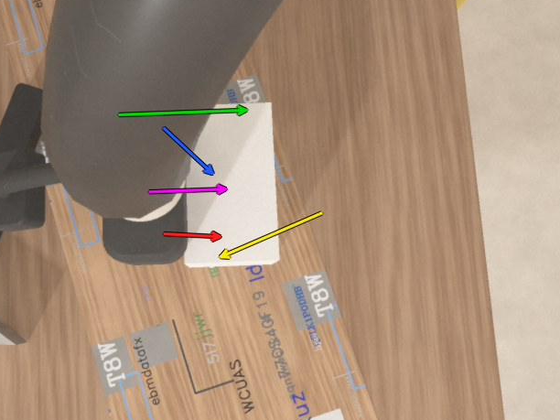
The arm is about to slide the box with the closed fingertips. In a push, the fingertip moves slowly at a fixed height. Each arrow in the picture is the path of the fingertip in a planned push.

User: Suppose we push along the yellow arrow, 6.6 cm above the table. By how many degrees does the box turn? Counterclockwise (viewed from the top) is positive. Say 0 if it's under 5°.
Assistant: -32
